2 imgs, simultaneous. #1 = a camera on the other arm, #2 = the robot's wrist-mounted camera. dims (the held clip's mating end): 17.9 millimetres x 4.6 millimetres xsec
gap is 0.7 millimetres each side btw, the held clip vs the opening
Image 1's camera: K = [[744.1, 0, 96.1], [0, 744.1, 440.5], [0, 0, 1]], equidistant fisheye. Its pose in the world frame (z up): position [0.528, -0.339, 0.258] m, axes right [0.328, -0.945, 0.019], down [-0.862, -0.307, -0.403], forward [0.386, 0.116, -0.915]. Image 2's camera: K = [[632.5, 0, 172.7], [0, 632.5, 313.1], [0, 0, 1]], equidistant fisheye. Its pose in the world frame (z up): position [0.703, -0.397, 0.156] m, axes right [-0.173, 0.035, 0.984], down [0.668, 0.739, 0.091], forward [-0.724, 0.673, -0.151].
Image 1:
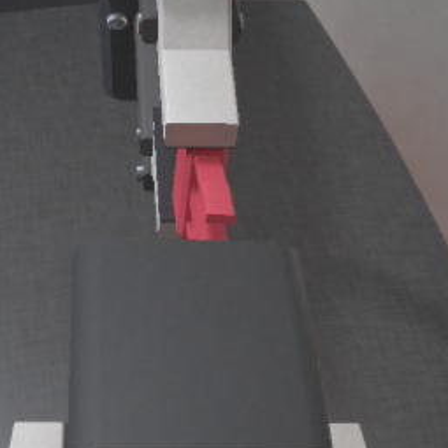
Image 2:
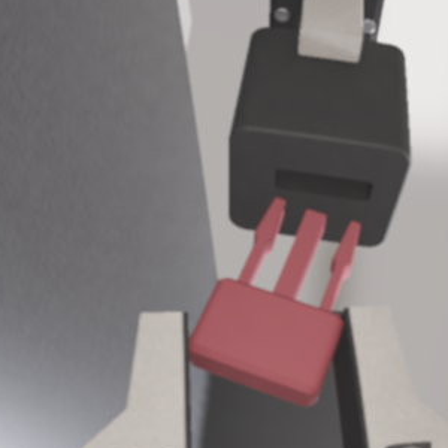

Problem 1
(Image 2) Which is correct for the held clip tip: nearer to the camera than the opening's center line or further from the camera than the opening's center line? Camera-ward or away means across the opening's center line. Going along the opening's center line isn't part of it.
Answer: nearer
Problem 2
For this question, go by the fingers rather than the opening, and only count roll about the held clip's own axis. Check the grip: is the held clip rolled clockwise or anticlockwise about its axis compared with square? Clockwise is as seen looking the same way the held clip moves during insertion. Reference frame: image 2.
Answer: anticlockwise
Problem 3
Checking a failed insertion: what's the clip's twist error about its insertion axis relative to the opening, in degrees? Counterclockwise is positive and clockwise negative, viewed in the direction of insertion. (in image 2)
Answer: 1.6°
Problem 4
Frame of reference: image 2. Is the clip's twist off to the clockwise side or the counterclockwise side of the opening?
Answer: counterclockwise
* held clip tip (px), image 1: (214, 255)
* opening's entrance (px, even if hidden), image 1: (198, 306)
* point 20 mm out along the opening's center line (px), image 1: (188, 212)
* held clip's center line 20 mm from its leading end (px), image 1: (202, 192)
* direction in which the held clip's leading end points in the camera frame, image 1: [-0.01, 0.77, -0.64]
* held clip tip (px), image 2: (316, 218)
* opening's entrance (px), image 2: (323, 185)
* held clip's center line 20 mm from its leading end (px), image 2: (279, 307)
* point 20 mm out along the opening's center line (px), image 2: (314, 270)
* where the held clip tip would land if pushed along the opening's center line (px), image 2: (320, 172)
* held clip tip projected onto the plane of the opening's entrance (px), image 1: (221, 310)
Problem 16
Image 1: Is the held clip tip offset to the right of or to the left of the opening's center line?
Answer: right
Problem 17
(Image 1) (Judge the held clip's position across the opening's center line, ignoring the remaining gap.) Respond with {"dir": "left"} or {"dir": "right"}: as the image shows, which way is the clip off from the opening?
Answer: {"dir": "right"}
